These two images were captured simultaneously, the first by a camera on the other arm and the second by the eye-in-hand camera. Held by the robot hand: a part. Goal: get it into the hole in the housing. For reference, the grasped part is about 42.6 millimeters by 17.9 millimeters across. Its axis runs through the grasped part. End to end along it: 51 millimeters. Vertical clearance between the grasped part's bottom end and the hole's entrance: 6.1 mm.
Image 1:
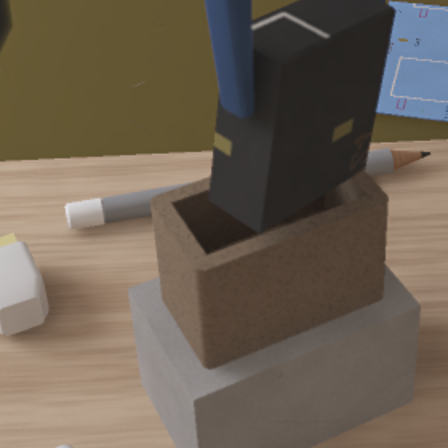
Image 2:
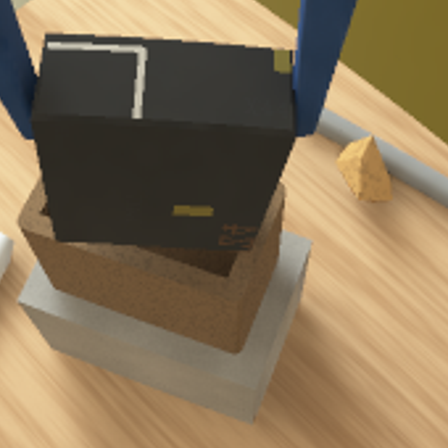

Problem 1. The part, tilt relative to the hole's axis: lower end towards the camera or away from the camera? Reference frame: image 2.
Away

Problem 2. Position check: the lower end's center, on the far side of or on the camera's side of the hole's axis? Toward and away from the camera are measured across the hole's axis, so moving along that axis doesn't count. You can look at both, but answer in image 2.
Camera's side

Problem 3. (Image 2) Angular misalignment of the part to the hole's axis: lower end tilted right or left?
Left

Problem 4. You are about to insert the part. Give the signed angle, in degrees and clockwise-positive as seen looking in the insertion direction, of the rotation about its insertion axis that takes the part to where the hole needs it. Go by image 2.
+20.4°

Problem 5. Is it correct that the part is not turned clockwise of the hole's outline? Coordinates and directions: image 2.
Yes

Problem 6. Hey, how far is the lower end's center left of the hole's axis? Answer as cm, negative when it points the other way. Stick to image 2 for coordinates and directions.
-0.08
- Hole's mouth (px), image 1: (269, 199)
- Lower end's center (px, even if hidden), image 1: (288, 186)
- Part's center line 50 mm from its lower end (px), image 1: (313, 19)
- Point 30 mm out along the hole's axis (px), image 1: (266, 109)
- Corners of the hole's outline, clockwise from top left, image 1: (170, 202), (325, 148), (367, 195), (206, 255)
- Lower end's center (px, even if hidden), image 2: (154, 211)
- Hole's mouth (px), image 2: (149, 203)
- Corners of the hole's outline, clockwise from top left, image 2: (81, 137), (262, 194), (227, 278), (39, 214)
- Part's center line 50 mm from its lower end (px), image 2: (167, 80)
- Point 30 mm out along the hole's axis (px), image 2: (134, 130)
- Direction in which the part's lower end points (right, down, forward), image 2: [-0.14, 0.30, 0.94]
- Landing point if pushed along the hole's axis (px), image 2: (157, 223)
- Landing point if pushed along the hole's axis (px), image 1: (289, 203)

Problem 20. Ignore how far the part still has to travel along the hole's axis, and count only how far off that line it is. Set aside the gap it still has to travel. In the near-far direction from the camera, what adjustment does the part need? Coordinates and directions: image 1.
Move it farther from the camera.
